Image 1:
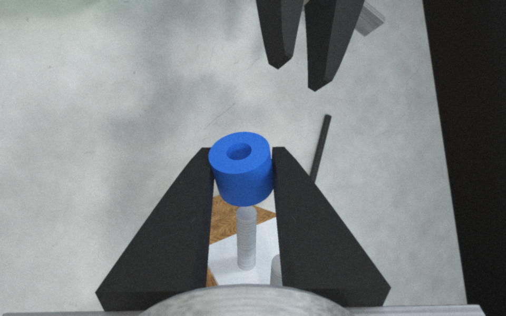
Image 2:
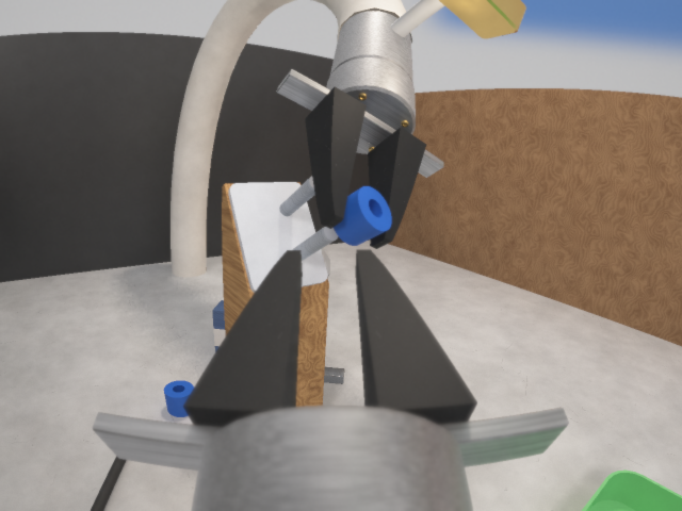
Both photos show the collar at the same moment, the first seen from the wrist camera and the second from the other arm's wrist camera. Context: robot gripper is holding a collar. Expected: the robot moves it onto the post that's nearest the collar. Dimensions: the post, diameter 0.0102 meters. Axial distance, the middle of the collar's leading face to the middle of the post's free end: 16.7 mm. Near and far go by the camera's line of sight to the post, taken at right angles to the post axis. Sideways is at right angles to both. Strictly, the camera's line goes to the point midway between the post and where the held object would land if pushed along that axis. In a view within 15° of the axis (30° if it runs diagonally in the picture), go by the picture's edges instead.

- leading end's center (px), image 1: [246, 184]
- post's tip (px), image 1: [246, 212]
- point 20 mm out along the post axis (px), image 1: [246, 181]
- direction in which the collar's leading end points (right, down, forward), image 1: [0.14, 0.73, 0.67]
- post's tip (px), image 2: [331, 232]
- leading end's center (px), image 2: [347, 224]
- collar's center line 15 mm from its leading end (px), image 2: [367, 213]
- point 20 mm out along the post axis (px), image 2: [351, 219]
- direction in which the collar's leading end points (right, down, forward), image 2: [-0.68, 0.35, 0.65]
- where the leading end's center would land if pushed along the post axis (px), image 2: [330, 235]
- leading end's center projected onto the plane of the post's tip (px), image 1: [246, 210]

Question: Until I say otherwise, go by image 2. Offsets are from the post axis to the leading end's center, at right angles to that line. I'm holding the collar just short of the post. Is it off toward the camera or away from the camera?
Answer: It's off toward the camera.

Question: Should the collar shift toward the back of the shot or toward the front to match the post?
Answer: Toward the back

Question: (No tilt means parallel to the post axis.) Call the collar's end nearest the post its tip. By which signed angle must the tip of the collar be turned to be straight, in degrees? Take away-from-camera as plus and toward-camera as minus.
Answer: +10.1°

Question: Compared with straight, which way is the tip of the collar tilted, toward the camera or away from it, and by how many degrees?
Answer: Toward the camera, 10.1°

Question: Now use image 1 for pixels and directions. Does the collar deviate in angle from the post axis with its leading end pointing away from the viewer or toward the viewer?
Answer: away

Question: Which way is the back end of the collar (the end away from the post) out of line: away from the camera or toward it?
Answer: Toward it
